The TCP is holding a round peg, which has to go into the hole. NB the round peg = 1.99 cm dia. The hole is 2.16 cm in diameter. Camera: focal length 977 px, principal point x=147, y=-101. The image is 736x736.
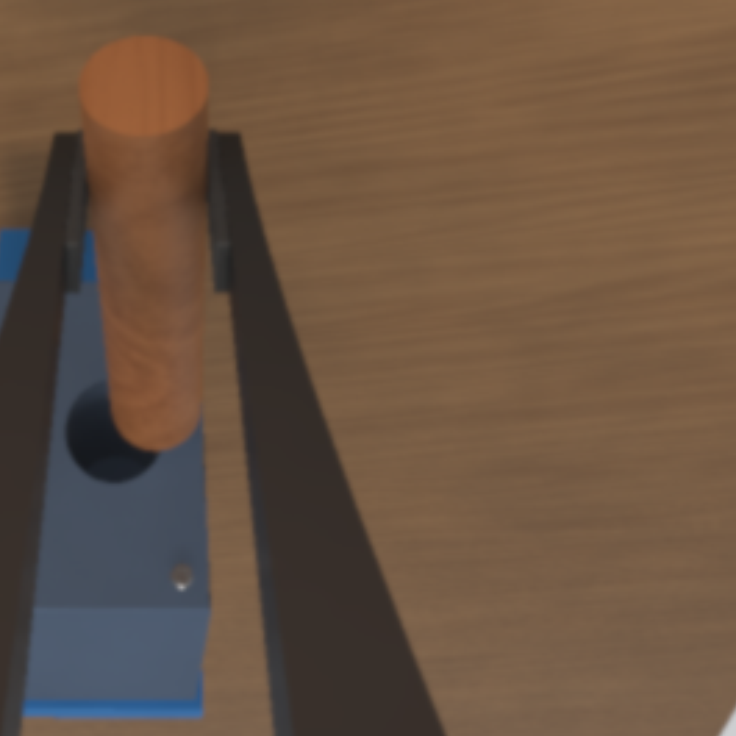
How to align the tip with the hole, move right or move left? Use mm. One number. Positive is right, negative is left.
-8.9
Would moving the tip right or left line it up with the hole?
left
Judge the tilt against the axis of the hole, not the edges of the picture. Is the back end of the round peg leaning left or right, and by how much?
Left, 2°
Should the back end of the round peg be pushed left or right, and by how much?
Right, 2°
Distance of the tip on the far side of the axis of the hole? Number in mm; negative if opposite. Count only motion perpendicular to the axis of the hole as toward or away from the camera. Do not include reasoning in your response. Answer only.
+4.6
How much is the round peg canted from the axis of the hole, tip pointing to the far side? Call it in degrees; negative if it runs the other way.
0
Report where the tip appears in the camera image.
x=156, y=402
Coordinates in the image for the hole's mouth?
x=115, y=428
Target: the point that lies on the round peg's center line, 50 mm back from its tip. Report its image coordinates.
x=151, y=277
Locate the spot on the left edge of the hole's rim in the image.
x=65, y=427
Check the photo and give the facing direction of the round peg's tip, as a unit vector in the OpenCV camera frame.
[0.02, 0.78, 0.62]
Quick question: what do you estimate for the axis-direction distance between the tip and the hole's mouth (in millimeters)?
2.4 mm
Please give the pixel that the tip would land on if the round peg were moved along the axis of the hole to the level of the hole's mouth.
x=156, y=407
